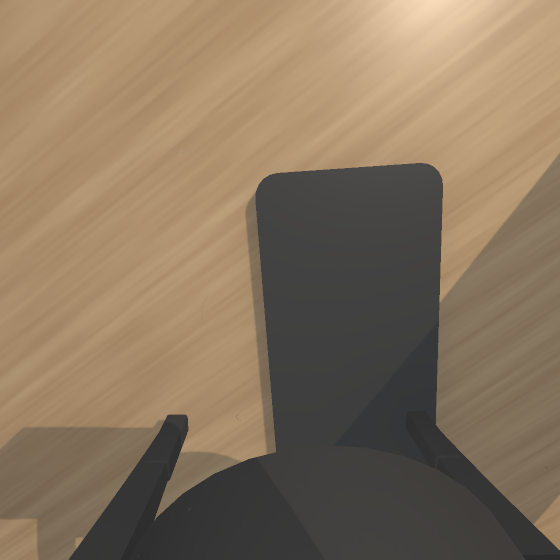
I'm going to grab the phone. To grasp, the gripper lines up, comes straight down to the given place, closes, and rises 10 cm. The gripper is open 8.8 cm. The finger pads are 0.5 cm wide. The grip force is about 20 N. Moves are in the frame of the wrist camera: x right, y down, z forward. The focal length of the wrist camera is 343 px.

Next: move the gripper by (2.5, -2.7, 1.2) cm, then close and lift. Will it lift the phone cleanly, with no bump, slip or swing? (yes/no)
yes
